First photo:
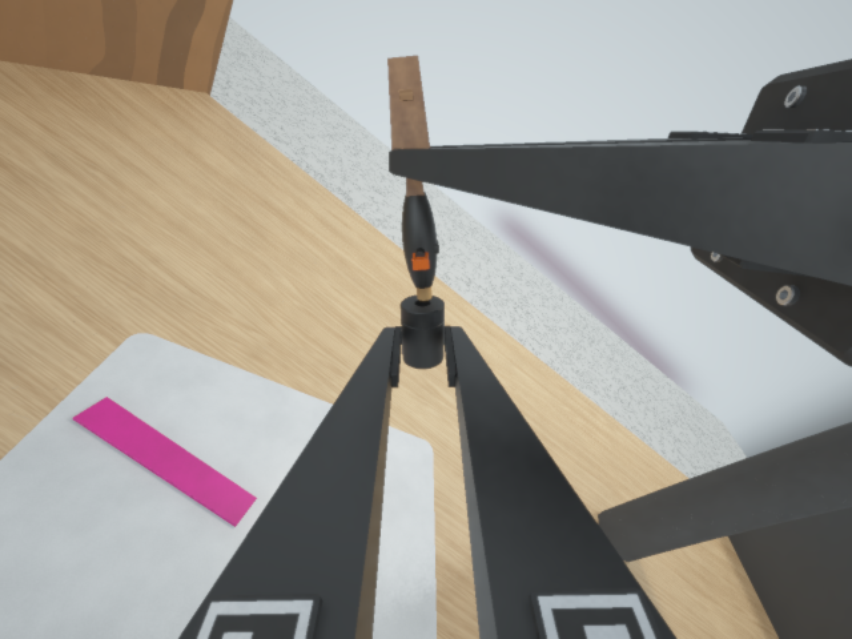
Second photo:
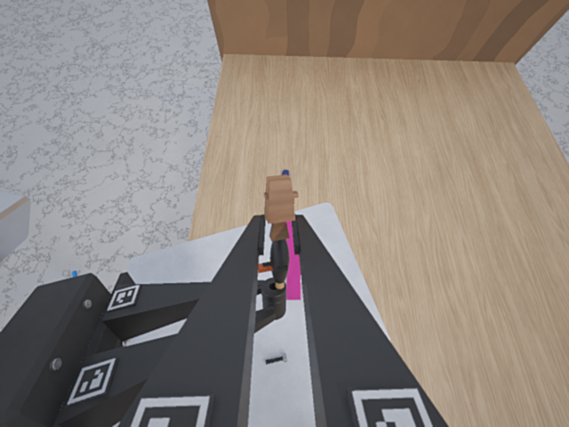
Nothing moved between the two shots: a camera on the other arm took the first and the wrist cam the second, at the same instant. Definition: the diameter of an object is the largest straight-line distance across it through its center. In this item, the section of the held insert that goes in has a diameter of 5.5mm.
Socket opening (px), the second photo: (273, 286)
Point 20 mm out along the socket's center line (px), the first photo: (422, 248)
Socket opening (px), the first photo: (422, 303)

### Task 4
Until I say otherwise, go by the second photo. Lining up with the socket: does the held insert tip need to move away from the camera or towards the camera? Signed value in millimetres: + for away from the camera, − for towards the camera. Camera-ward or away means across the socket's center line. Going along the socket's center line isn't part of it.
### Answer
0.0
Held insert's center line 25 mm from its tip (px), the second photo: (279, 254)
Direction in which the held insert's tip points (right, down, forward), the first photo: [0.08, 0.89, 0.46]
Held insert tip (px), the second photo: (279, 285)
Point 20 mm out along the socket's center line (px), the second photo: (272, 263)

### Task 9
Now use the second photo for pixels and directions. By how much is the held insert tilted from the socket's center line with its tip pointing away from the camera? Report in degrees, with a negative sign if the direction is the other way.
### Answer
-4

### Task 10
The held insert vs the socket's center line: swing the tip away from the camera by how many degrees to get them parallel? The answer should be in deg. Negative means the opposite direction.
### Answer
+4
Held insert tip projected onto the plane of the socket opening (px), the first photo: (424, 298)
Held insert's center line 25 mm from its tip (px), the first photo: (418, 229)
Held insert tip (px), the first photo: (424, 297)
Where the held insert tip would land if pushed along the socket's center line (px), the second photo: (279, 286)
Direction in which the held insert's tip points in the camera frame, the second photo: [0.00, 0.89, 0.46]

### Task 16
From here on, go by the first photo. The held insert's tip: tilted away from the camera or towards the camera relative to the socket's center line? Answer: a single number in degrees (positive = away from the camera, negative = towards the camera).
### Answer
-1

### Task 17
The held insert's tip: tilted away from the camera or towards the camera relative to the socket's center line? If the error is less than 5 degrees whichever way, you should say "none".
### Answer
none
